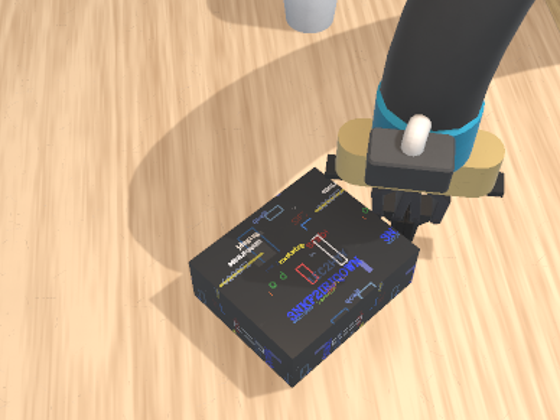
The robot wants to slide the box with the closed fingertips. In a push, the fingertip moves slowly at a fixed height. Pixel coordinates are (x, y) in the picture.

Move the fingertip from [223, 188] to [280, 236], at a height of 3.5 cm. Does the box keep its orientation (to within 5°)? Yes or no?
Yes
